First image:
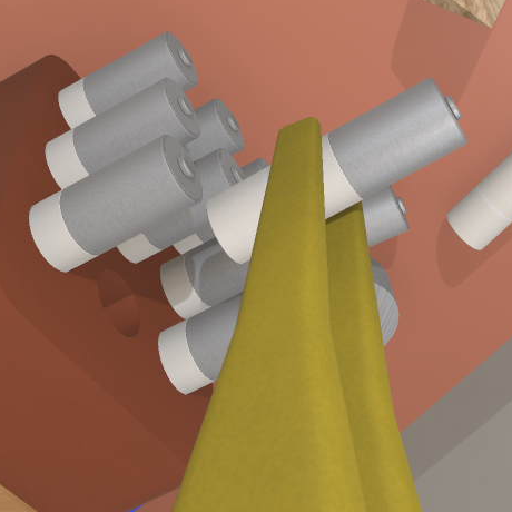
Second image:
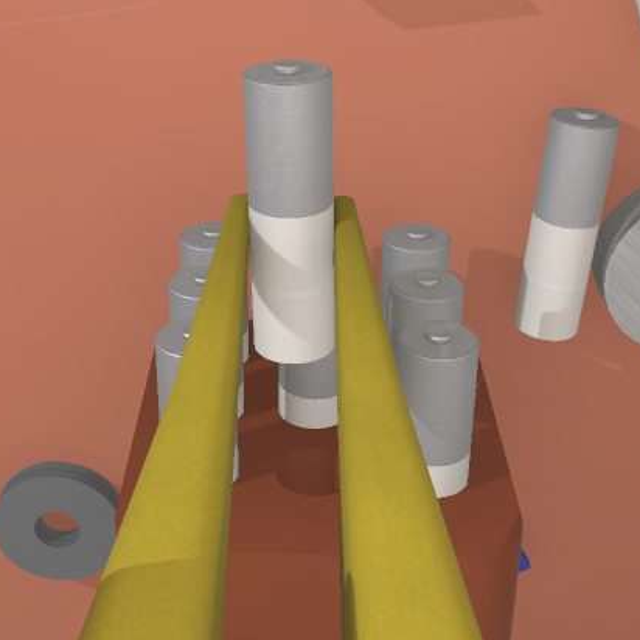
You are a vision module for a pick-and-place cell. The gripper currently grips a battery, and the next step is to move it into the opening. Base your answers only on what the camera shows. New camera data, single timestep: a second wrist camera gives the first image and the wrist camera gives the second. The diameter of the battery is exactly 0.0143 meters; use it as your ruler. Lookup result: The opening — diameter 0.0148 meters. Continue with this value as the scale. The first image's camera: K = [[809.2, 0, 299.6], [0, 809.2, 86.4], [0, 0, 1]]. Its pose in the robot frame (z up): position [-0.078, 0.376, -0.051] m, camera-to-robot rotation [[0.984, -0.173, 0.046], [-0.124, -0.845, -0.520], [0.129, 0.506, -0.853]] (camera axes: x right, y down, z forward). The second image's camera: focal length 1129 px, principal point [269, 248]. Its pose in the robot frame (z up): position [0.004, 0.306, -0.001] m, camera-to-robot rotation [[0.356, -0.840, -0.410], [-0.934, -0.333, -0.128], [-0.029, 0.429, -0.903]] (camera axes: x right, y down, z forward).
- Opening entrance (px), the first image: [119, 302]
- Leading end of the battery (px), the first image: [224, 231]
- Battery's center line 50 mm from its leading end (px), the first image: [450, 109]
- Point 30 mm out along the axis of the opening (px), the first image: [246, 238]
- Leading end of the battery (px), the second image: [294, 344]
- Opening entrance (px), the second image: [314, 471]
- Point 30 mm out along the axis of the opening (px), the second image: [316, 332]
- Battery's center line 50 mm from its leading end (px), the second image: [287, 71]
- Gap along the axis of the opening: 27.3 mm
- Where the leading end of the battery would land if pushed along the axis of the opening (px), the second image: [293, 470]
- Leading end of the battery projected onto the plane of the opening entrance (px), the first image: [108, 291]
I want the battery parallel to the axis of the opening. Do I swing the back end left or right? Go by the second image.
Right
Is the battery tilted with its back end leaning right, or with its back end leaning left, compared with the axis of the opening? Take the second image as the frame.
Left
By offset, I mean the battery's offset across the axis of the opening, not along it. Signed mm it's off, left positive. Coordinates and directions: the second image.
3.9 mm
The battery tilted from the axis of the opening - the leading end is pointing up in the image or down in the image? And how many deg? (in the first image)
Down, 1.3°
